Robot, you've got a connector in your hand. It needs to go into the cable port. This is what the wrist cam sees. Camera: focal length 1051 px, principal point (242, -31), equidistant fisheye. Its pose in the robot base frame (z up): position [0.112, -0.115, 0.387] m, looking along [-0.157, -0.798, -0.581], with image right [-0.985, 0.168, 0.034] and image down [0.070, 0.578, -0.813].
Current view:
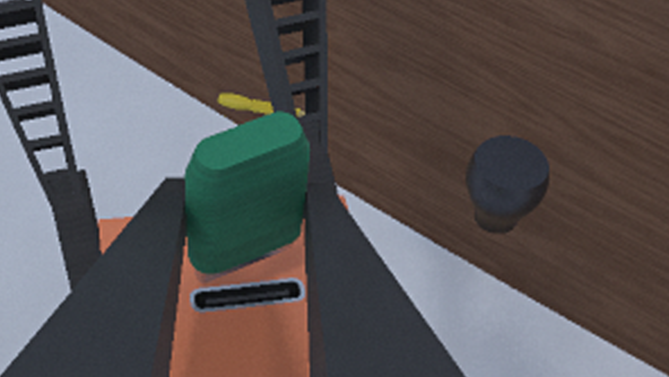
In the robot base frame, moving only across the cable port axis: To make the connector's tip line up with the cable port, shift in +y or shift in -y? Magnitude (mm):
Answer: +y, 4.5 mm

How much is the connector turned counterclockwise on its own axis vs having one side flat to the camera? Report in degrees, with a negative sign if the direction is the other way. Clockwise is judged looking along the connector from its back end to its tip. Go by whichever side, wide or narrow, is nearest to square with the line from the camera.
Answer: 29

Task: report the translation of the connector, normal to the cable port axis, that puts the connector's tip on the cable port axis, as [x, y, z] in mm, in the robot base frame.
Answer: [-0.2, 4.5, 0.0]

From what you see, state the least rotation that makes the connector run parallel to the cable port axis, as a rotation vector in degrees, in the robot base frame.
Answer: [4, -2, 0]

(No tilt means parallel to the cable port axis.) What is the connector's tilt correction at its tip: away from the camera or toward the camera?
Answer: The tip needs 5° toward the camera.

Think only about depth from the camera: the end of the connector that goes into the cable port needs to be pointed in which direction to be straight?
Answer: Toward the camera

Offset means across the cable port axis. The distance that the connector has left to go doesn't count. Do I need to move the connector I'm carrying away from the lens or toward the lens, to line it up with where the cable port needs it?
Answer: I need to move it toward the lens.

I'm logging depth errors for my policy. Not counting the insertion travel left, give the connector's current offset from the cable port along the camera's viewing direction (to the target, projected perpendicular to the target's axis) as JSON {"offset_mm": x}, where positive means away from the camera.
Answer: {"offset_mm": 4.3}

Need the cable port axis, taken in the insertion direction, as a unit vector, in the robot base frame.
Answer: [0.00, 0.00, -1.00]

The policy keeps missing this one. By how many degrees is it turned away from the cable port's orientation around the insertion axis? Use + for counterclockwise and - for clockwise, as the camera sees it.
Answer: 18°

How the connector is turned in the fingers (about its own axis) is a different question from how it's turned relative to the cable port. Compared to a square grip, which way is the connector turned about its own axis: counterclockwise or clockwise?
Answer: Counterclockwise

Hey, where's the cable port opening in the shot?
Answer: (247, 295)

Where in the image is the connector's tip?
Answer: (244, 258)

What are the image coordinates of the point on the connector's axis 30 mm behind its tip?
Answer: (247, 171)

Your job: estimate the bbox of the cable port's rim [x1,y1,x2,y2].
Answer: [194, 281, 300, 308]

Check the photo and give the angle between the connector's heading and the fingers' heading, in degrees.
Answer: 65°

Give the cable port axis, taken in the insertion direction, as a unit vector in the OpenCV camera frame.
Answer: [-0.03, 0.81, 0.58]

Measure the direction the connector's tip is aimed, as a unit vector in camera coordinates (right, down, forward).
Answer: [-0.02, 0.76, 0.65]

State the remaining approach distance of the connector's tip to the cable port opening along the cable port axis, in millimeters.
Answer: 7.2 mm

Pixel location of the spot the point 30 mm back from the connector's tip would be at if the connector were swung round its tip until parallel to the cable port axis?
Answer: (249, 162)

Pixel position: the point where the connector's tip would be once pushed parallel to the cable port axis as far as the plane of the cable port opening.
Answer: (243, 279)

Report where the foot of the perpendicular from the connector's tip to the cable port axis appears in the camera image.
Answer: (249, 275)
